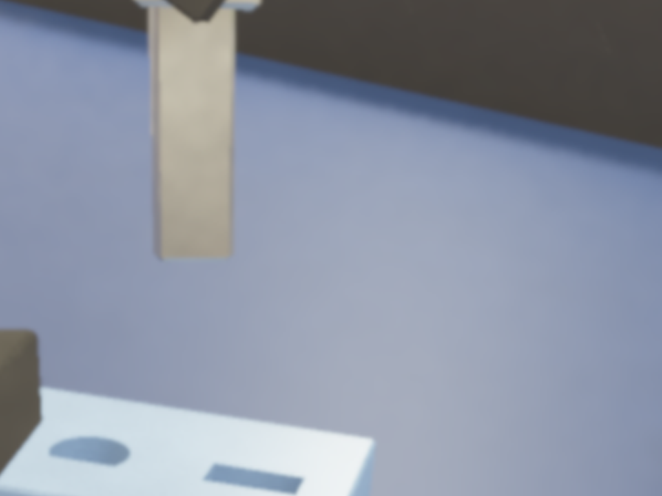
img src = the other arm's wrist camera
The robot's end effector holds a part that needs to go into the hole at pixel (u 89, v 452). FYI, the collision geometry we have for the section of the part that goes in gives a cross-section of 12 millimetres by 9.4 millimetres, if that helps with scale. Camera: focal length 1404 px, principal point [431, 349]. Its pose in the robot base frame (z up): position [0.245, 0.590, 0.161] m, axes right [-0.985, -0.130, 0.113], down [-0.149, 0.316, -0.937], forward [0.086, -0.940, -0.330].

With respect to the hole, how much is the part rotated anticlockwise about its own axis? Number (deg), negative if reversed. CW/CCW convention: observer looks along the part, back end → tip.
+22.2
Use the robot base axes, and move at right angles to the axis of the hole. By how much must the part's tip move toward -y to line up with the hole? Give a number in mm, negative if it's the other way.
-6.9
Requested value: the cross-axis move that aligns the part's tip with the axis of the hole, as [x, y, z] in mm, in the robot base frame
[12.4, 6.9, 0.0]
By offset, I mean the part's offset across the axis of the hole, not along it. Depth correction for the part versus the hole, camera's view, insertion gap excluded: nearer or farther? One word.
nearer
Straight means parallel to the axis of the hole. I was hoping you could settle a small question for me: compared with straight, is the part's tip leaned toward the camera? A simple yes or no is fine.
Yes
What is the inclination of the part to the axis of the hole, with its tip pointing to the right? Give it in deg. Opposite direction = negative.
+3.5
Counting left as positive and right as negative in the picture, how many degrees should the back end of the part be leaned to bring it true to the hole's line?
-3.5°
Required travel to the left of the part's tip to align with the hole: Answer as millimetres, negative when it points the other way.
+13.9
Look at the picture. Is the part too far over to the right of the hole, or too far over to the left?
right
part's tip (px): [193, 256]
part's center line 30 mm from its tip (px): [192, 52]
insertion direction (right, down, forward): [-0.11, 0.94, 0.33]
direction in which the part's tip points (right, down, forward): [-0.05, 0.95, 0.30]
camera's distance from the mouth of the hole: 22.1 cm
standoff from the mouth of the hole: 31.2 mm
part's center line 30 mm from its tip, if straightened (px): [205, 54]
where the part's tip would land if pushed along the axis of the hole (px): [182, 447]
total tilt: 4.3 degrees
